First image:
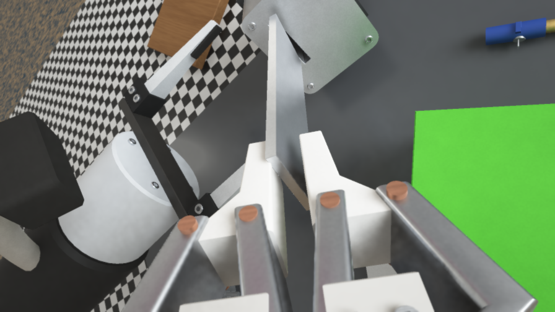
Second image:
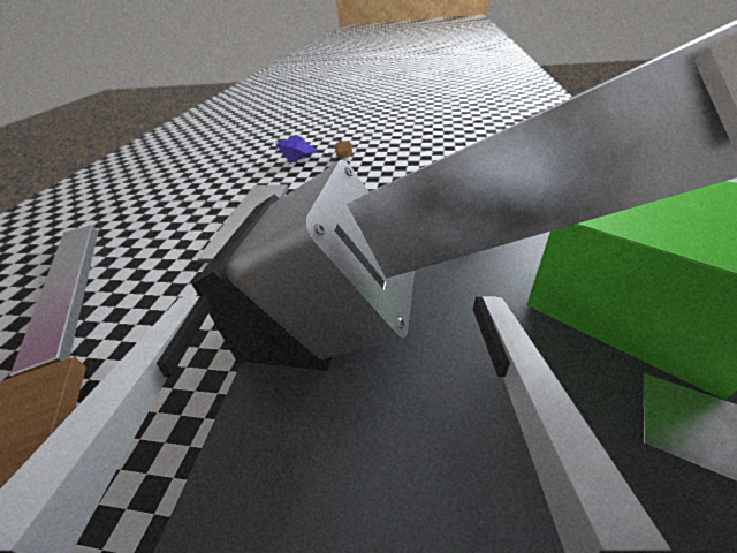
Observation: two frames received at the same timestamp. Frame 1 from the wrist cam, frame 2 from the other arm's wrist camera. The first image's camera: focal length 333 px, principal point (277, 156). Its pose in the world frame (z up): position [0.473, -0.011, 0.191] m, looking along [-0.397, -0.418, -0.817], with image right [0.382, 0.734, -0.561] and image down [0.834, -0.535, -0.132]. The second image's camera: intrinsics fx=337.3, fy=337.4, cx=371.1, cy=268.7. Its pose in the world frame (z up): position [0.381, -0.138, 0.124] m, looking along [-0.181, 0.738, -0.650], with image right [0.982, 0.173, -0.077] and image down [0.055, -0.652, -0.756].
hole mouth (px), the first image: (290, 42)
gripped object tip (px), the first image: (285, 40)
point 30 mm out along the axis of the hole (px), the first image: (295, 68)
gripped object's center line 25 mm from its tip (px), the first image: (287, 65)
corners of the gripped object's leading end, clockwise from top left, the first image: (269, 16), (275, 13), (300, 61), (294, 63)
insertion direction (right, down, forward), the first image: [-0.05, -0.65, 0.76]
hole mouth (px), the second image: (361, 258)
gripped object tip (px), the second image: (368, 240)
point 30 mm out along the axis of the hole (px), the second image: (438, 224)
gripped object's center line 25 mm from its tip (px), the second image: (435, 215)
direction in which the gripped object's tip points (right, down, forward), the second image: [-0.81, 0.25, 0.53]
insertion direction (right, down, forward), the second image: [-0.81, 0.33, 0.48]
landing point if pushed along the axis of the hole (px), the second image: (354, 247)
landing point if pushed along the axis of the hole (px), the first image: (285, 35)

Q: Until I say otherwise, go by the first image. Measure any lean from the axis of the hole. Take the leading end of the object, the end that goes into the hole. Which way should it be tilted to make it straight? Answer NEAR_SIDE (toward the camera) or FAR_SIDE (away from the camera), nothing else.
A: FAR_SIDE

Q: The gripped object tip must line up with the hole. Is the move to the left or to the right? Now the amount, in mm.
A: 2.1 mm right

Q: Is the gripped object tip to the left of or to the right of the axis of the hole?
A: left

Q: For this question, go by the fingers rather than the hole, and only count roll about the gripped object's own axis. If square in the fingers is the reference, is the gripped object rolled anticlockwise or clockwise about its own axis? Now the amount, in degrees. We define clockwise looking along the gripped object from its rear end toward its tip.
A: 16° anticlockwise

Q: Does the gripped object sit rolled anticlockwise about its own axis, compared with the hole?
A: no

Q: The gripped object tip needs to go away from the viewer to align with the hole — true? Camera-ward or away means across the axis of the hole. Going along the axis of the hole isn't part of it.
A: yes

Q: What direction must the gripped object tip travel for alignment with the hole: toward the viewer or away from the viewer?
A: away

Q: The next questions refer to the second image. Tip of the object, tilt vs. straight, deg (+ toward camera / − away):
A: -4°

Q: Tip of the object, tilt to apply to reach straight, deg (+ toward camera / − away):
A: 4°
